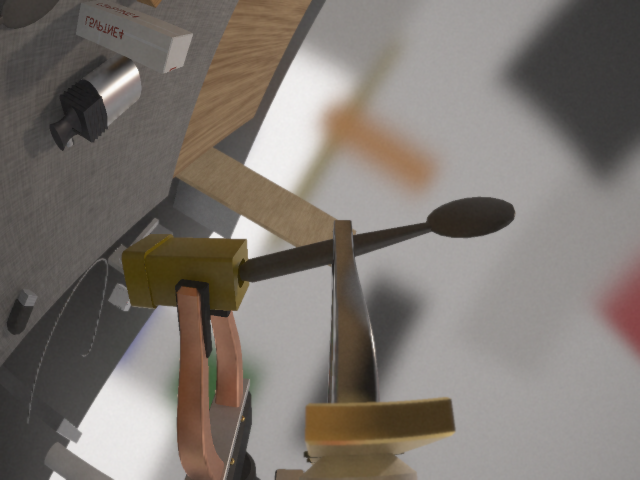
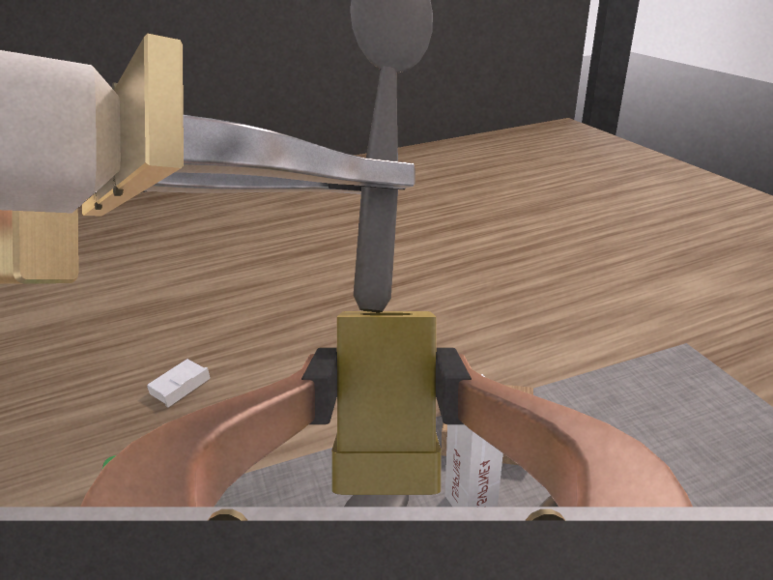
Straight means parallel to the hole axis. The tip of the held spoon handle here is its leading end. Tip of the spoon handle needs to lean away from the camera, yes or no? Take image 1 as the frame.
No
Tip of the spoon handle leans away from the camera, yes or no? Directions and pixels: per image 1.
Yes
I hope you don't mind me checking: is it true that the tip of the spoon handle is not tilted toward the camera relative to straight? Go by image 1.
Yes
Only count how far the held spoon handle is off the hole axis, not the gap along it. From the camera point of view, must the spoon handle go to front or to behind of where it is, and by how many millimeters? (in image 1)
To behind, 5 mm
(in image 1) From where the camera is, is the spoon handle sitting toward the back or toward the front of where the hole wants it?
front
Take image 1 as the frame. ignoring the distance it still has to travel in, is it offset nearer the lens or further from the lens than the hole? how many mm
nearer the lens, 5 mm
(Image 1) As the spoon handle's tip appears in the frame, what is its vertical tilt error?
Tip tilted down
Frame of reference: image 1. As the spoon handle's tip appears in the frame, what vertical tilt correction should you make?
Tip tilted up
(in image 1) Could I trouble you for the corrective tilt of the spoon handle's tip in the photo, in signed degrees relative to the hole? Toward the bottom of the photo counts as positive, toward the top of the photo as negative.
-14°
